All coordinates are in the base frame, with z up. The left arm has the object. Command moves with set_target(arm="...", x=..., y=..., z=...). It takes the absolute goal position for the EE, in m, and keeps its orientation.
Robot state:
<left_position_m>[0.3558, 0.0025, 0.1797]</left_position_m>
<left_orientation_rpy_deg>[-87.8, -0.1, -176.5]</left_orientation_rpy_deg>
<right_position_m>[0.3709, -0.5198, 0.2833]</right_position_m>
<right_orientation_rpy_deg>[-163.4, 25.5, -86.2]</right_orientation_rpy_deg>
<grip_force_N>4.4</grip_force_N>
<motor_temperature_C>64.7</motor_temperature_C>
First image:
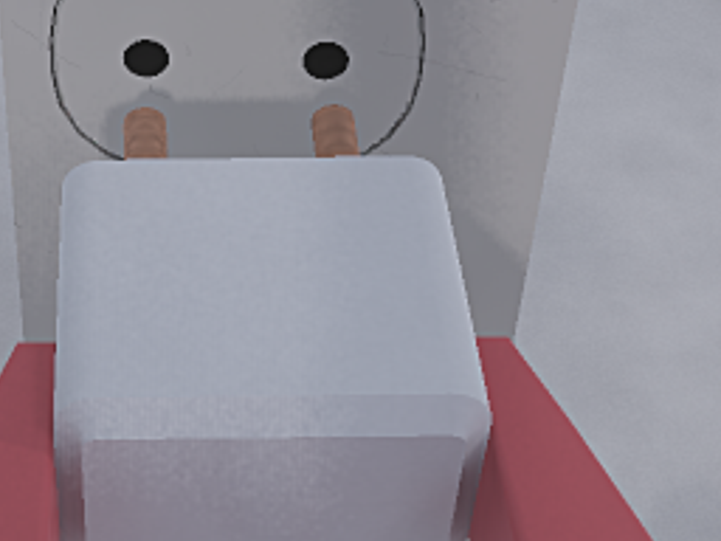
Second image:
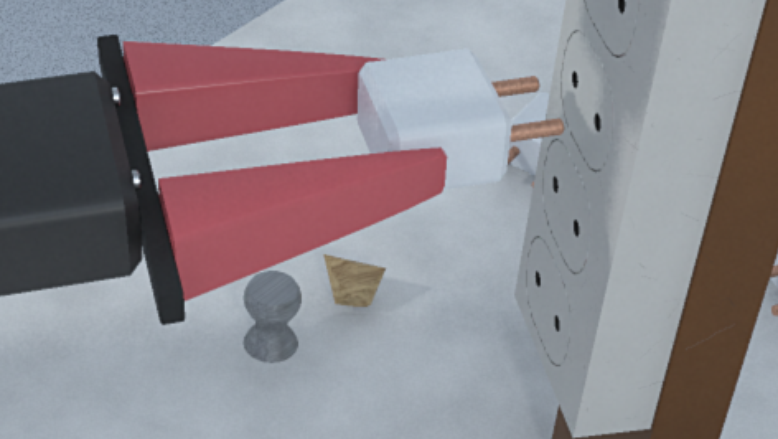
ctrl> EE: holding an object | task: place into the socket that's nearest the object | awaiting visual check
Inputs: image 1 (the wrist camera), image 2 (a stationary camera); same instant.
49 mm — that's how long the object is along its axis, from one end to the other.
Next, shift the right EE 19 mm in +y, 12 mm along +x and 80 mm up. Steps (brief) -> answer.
Now at [0.3709, -0.5198, 0.2833]
Move by [0.0120, 0.0190, 0.0800]
x: 0.3709 + 0.0120 = 0.3829
y: -0.5198 + 0.0190 = -0.5008
z: 0.2833 + 0.0800 = 0.3633
=> set_target(arm="right", x=0.3829, y=-0.5008, z=0.3633)
